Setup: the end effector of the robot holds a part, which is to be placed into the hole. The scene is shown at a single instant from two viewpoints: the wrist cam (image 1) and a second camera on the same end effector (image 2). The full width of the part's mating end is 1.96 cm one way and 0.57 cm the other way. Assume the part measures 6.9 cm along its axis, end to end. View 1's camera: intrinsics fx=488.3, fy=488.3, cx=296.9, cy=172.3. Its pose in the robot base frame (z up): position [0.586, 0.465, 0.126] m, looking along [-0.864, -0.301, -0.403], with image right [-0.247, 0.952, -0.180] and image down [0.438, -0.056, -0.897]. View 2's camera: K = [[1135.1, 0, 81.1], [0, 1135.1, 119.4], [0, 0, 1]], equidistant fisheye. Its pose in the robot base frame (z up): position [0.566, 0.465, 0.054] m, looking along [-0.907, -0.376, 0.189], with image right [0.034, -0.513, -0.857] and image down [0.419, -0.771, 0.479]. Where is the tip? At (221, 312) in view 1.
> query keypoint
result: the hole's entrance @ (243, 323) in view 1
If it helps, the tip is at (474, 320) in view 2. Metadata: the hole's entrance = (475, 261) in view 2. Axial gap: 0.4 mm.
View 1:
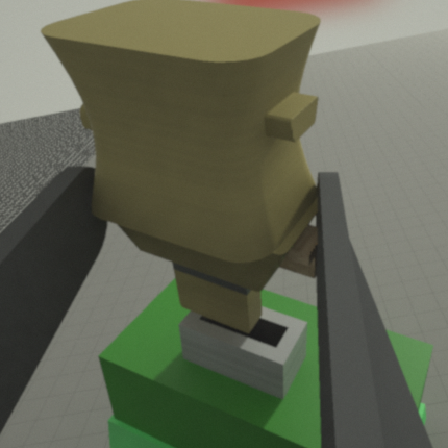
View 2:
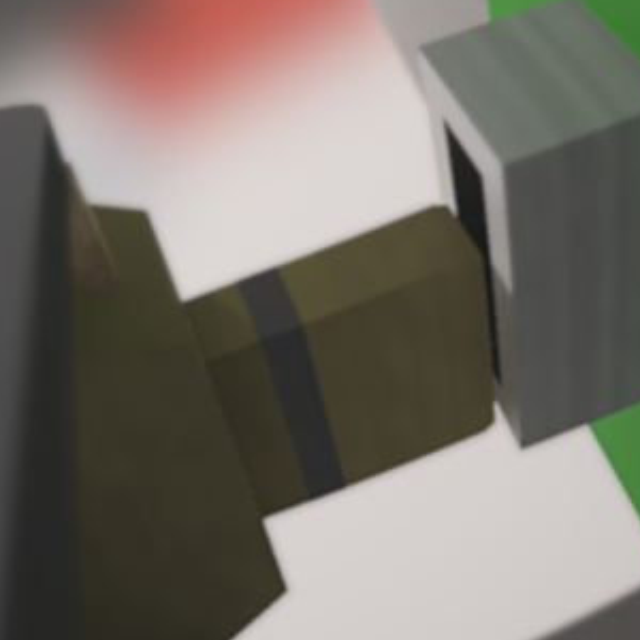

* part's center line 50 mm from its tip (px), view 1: (197, 124)
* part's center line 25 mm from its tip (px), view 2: (146, 446)
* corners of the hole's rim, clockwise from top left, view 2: (442, 115), (483, 175), (502, 389), (469, 327)
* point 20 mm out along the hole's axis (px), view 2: (195, 357)
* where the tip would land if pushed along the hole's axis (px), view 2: (479, 318)
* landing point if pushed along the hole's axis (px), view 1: (221, 313)
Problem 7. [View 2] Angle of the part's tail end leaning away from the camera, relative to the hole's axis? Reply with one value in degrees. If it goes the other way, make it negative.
-1
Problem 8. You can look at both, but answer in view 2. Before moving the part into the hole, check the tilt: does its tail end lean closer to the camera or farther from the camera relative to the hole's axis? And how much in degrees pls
closer, 1 degree
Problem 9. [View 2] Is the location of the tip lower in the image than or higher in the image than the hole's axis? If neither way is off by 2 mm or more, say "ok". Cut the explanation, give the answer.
lower
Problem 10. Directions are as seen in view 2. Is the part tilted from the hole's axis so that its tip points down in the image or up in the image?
up
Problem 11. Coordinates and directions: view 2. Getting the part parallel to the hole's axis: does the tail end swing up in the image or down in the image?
up
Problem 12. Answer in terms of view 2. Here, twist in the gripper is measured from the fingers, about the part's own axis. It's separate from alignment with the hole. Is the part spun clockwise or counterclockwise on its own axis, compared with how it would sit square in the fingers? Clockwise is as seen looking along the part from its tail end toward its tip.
clockwise
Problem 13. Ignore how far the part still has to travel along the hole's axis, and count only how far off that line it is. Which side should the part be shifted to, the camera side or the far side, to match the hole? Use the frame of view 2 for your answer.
The camera side, 5 mm.
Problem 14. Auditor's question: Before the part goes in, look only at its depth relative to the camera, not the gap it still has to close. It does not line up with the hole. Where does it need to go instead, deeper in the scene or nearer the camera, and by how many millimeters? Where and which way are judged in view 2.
Nearer the camera, 5 mm
